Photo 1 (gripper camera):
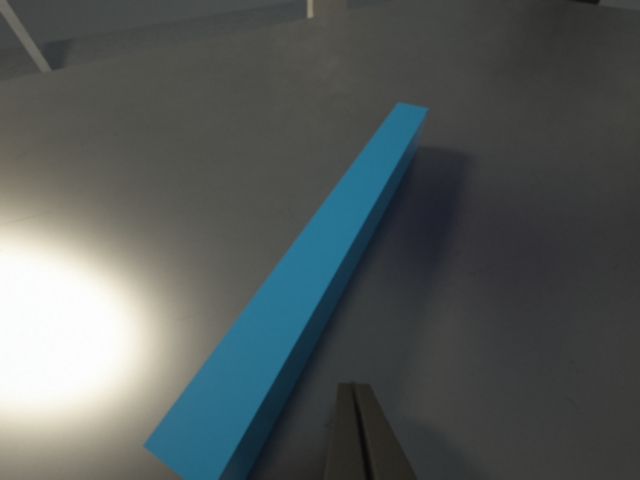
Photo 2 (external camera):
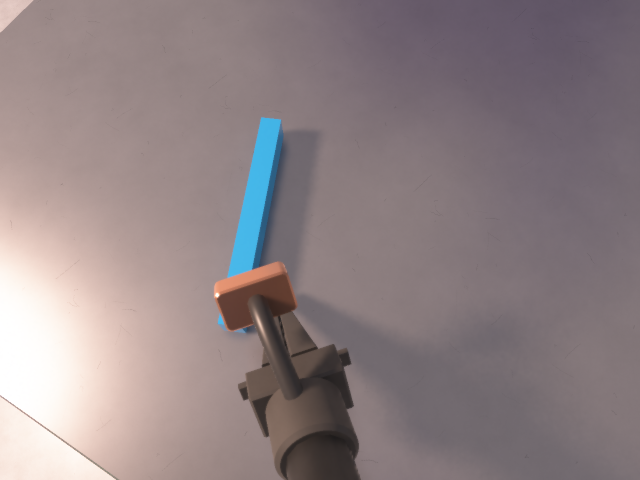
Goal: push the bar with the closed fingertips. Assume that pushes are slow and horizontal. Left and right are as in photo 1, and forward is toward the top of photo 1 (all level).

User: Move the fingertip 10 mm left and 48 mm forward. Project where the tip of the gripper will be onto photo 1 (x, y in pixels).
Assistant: (322, 271)

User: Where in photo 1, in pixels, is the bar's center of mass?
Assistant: (349, 222)

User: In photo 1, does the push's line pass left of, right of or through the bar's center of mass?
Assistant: Left of it

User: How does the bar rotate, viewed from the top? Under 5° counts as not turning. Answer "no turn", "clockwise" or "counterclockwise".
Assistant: clockwise

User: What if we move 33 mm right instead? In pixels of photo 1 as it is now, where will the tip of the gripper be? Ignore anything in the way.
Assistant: (453, 393)
